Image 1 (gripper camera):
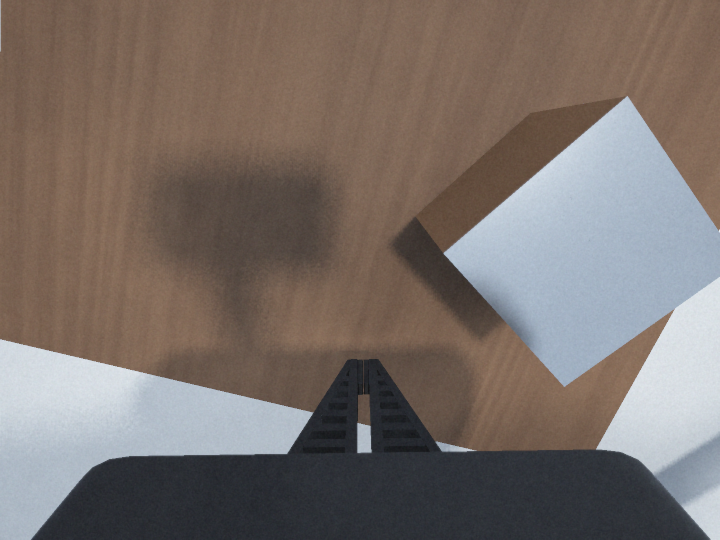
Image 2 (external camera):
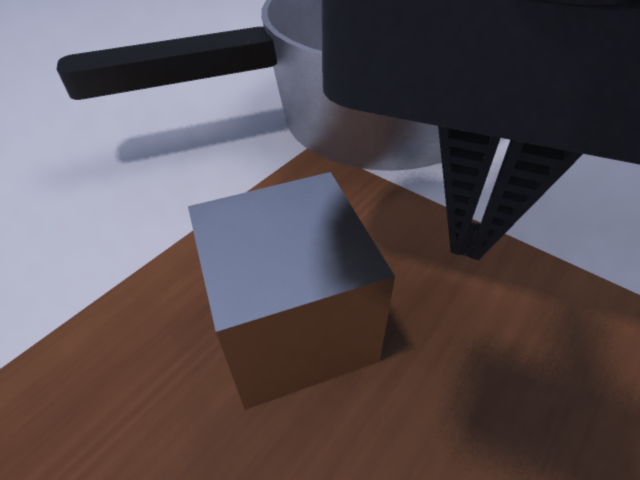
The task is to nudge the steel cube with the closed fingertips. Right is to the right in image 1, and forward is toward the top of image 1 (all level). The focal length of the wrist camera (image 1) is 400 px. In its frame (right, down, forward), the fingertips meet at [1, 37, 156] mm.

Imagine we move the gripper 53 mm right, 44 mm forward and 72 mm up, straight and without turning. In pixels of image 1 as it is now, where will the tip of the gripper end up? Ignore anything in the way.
[650, 363]

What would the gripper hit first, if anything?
Nothing
